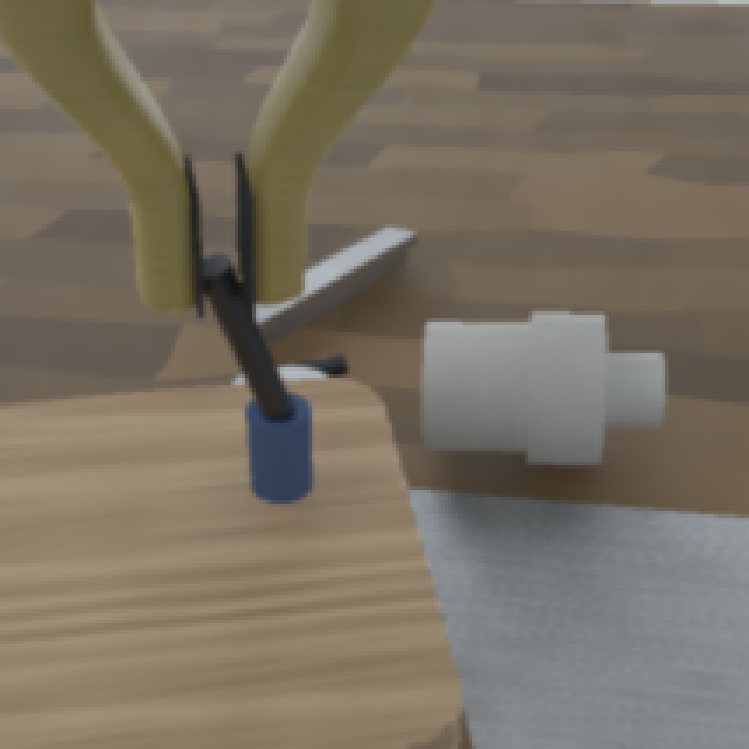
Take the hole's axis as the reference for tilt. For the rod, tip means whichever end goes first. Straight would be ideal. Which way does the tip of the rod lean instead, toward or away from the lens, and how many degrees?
Away from the lens, 4°
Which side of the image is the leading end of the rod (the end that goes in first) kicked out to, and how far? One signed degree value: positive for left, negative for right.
-17°
